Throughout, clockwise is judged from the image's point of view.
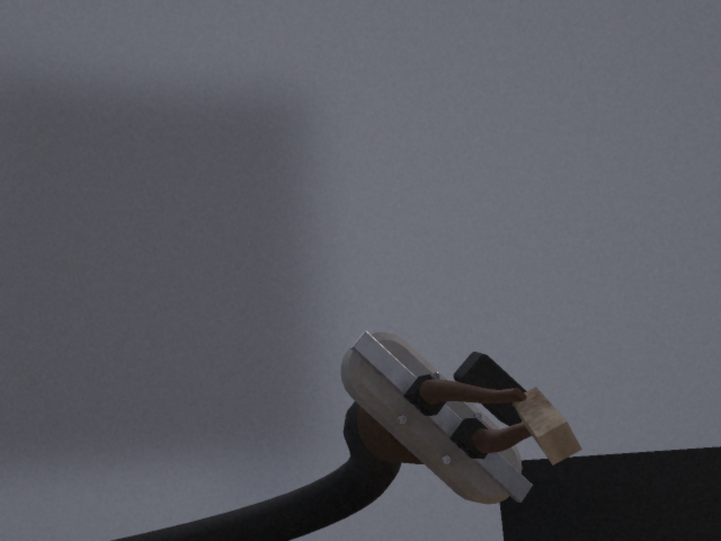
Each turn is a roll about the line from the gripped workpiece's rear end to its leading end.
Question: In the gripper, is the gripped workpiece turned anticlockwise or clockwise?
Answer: clockwise
